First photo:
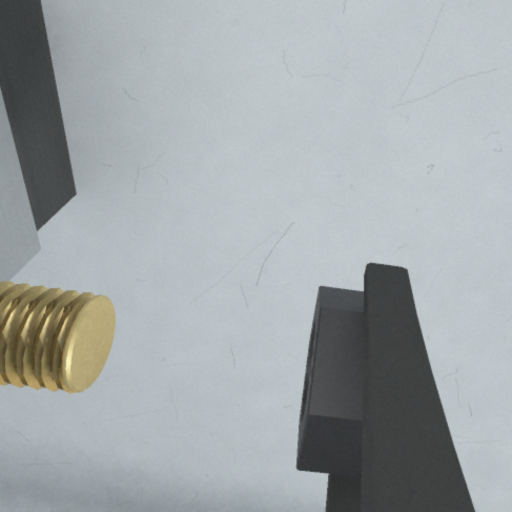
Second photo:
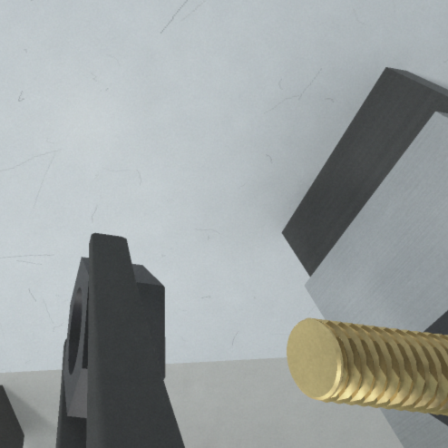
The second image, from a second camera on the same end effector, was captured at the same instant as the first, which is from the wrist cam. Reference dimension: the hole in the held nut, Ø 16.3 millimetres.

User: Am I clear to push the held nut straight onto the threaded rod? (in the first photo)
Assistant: Yes. It's lined up and straight, so slide it straight on.
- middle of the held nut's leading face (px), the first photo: (308, 370)
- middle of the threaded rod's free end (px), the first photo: (95, 343)
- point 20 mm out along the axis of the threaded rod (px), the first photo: (219, 358)
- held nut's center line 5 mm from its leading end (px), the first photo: (337, 373)
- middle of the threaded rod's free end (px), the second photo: (309, 357)
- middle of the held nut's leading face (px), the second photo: (143, 337)
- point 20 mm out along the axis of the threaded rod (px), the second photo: (214, 346)
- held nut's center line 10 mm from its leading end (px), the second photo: (93, 331)
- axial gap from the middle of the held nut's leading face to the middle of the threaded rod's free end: 34.7 mm
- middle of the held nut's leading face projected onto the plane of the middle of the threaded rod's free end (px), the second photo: (309, 357)
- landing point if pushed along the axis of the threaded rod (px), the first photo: (95, 343)
